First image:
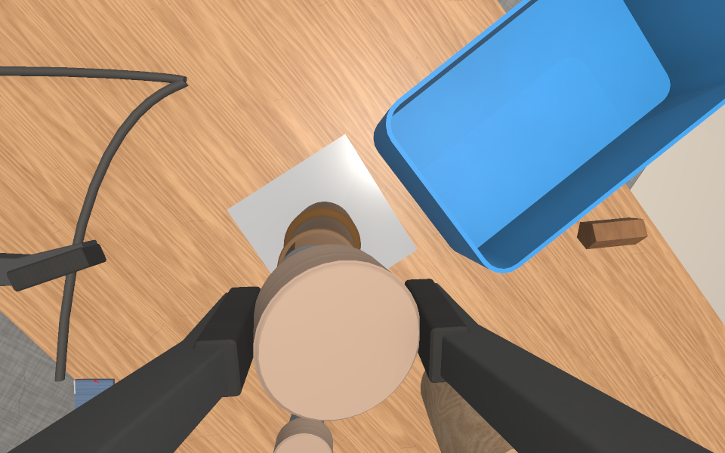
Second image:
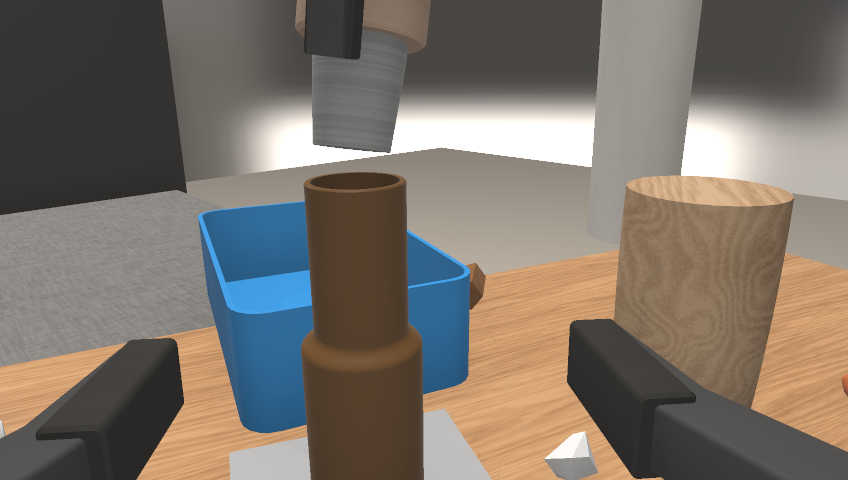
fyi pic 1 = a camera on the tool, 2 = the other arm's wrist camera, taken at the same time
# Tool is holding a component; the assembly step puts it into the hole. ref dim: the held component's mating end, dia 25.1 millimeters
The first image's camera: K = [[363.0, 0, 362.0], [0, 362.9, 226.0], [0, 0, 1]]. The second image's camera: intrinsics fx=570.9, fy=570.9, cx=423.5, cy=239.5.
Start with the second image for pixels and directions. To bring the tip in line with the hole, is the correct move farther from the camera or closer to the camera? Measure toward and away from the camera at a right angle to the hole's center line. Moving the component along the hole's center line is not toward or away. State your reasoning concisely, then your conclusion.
The second image: tip at (351, 148), hole at (355, 180)
The first image: tip at (311, 277), hole at (319, 269)
Let g be the gap along the axis, d the offset away from the second image's camera, and s the offset to the right in the second image
s ≈ -0.6 mm
In the second image it looks 8.8 mm out along the axis: 0.98 g + 0.19 d = 8.8
In the first image it looks -2.3 mm across the axis (right is positive): 0.87 d + 0.48 s = -2.3
Solving: g = 9.4 mm, d = -2.3 mm
Final answer: farther
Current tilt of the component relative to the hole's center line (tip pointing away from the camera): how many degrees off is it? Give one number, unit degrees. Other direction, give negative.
-9
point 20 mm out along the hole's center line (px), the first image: (317, 285)
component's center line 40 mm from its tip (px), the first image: (337, 333)
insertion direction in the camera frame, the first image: [-0.09, -0.11, 0.99]
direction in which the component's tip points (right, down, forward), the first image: [-0.28, -0.17, 0.94]
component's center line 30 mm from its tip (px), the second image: (361, 36)
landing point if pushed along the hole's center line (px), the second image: (353, 182)
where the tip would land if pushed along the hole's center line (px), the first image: (312, 270)
